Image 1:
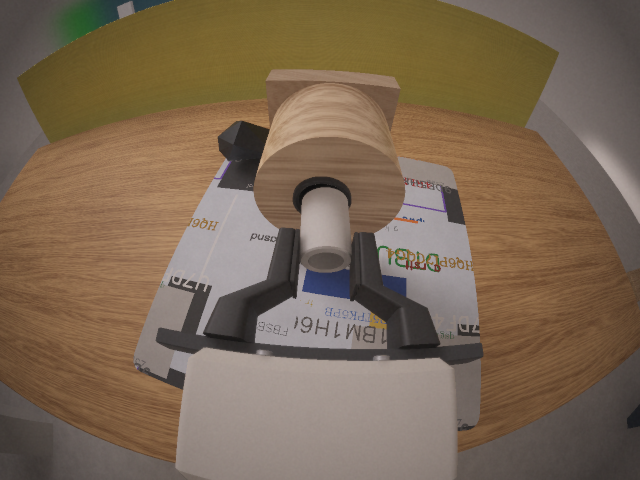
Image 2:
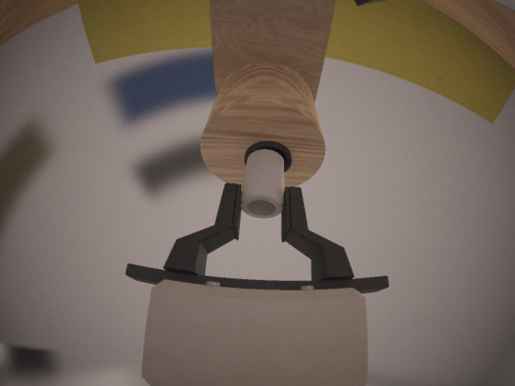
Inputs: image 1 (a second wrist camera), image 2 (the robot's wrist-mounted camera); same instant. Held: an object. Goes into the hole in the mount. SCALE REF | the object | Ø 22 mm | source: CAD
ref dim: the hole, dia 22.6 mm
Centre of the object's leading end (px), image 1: [324, 203]
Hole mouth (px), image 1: [321, 202]
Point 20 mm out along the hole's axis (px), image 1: [320, 236]
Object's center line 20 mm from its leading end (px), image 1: [325, 238]
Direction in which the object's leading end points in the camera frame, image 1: [0.00, -0.84, 0.55]
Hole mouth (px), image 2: [268, 162]
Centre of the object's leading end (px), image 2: [265, 162]
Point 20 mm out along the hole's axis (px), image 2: [267, 189]
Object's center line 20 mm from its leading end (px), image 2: [263, 189]
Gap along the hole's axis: 0.06 cm
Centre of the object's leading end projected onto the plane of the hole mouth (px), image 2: [265, 162]
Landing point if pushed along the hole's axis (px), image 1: [324, 202]

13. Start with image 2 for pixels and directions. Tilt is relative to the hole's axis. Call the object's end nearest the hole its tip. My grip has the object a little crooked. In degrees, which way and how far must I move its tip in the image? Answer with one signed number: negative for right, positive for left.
2°

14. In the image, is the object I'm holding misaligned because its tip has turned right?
Yes

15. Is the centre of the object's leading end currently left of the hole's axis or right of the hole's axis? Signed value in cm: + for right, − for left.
-0.14

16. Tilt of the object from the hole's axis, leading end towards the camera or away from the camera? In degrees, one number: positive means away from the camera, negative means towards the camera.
1
